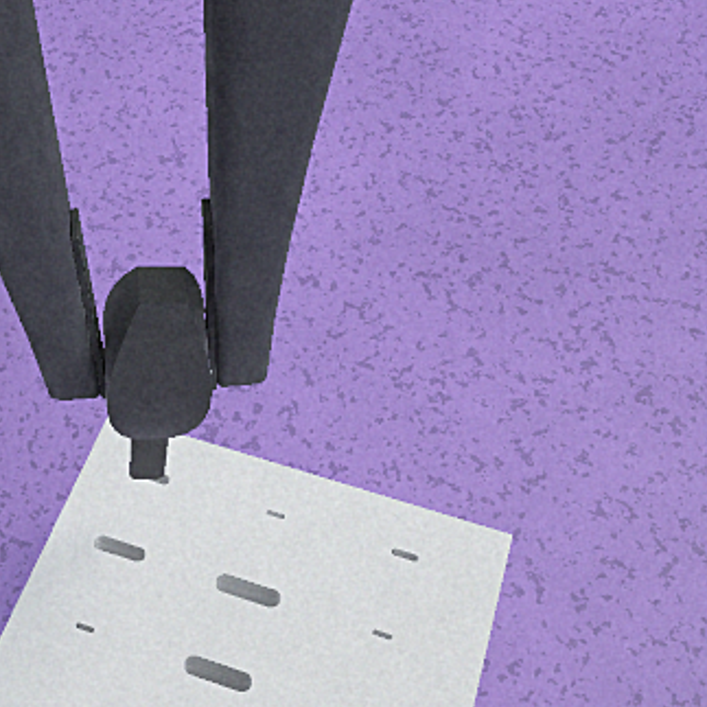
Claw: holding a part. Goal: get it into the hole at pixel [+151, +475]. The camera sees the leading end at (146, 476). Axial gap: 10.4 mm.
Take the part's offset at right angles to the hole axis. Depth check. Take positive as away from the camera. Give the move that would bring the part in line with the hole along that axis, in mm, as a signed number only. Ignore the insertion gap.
+6

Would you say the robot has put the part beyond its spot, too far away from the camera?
No

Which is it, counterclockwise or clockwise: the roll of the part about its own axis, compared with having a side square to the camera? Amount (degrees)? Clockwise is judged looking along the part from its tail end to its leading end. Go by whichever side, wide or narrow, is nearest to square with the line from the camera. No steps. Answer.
counterclockwise, 7 deg

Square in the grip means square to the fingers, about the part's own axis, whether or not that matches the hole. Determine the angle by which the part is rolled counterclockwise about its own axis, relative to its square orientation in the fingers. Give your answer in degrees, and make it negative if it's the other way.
0

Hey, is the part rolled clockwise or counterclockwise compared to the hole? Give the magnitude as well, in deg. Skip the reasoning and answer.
counterclockwise, 25 deg

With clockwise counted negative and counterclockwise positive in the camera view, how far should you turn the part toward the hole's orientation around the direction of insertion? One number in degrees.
-25°

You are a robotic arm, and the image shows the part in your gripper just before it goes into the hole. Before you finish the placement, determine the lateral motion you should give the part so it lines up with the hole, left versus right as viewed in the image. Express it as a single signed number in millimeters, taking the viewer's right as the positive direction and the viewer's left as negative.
+1 mm

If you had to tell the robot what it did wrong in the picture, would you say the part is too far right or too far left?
I'd say it's too far left.

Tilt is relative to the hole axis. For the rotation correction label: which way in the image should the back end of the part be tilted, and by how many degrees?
Left, 6°

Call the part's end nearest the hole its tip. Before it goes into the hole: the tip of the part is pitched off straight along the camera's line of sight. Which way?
Away from the lens
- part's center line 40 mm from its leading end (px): (159, 315)
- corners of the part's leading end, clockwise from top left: (132, 474), (161, 473), (161, 478), (132, 479)
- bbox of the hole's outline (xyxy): [134, 467, 169, 484]
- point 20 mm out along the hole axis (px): (143, 407)
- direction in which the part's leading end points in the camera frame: [-0.10, 0.50, 0.86]
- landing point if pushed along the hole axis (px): (151, 508)
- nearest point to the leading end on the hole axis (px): (147, 442)
